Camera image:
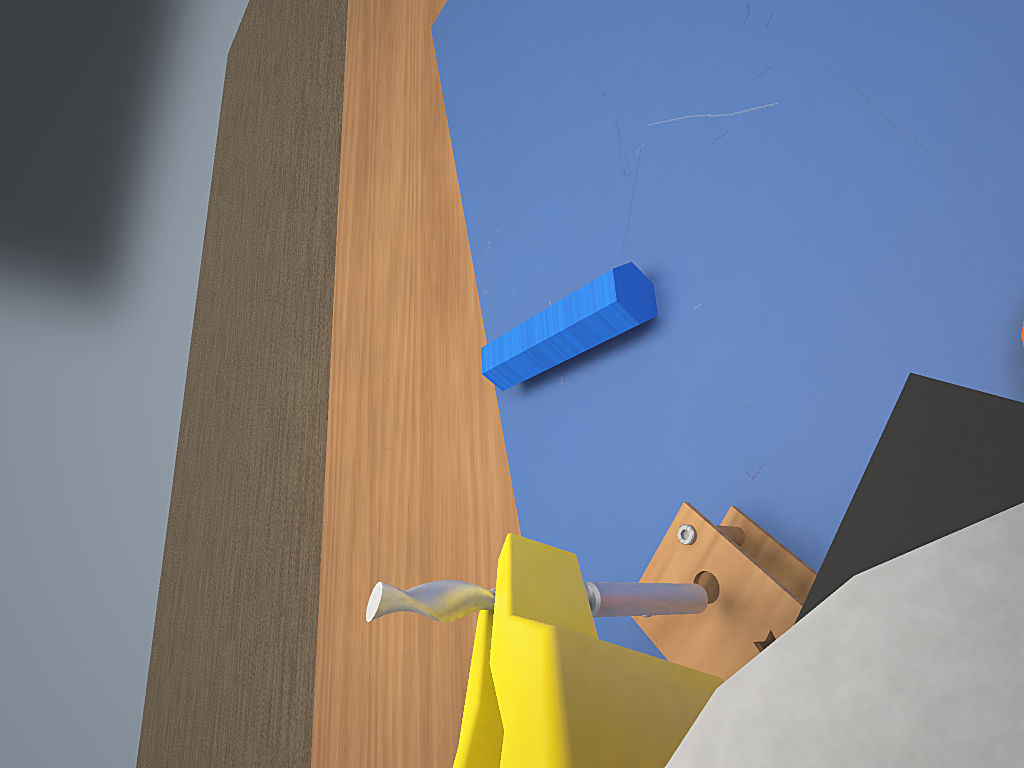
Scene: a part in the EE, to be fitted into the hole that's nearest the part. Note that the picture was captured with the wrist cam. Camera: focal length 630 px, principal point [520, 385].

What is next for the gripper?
Tilt the part's rear end 3° further from the camera, pivoting on its leading end. Move the part 2.3 mm toward the top of the picture and 3.0 mm further from the camera. Then guide it straight in.
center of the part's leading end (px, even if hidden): [697, 598]
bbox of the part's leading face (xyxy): [687, 586, 707, 610]
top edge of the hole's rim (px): [703, 570]
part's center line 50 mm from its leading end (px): [523, 600]
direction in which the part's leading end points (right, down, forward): [0.75, 0.21, 0.62]
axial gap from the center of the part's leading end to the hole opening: 7.8 mm
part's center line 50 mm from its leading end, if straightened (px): [513, 610]
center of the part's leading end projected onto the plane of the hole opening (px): [718, 597]
